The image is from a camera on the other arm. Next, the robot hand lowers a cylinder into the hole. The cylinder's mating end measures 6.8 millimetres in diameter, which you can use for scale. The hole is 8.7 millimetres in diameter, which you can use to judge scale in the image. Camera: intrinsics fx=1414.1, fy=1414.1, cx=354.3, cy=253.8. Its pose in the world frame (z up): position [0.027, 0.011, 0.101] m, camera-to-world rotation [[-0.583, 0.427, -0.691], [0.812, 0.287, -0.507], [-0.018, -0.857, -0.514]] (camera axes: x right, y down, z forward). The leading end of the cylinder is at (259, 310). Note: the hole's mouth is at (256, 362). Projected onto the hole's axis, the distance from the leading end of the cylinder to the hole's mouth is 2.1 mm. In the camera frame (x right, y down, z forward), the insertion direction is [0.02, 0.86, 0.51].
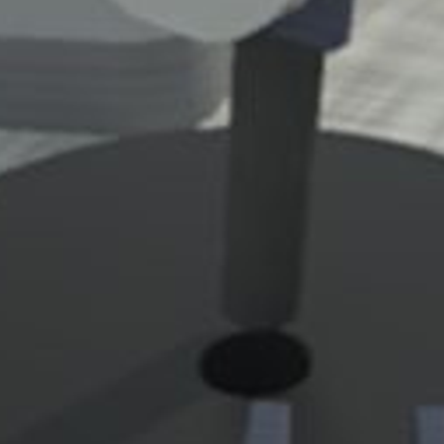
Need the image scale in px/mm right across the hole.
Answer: 12.6
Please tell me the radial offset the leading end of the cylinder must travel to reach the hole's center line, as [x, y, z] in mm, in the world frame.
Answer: [3.5, 2.3, 0.0]
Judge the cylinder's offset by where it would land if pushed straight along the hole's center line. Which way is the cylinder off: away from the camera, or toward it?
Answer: away
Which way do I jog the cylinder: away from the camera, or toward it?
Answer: toward
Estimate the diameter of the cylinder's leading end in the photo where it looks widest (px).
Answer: 69 px
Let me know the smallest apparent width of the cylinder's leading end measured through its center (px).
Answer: 40 px
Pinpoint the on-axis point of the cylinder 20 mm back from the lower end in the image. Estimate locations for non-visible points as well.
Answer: (276, 88)
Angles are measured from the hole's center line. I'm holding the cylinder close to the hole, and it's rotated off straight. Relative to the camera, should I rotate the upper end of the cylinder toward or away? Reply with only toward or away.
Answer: away
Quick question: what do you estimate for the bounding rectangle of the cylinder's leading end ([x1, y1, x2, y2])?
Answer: [225, 291, 293, 330]
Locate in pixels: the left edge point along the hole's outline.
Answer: (200, 366)
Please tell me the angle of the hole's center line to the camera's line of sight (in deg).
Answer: 55°
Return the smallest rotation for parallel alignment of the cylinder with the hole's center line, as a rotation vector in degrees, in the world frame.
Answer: [6, 2, 0]
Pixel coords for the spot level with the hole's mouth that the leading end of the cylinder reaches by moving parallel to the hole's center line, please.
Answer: (261, 332)
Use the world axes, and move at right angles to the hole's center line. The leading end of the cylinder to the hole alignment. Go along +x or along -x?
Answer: +x
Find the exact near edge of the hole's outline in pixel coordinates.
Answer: (258, 394)
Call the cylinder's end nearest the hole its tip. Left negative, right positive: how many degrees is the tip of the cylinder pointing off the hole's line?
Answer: -6°
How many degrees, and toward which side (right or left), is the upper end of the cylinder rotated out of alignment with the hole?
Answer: 6° to the right
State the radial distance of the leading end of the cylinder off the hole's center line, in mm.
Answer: 4.2 mm
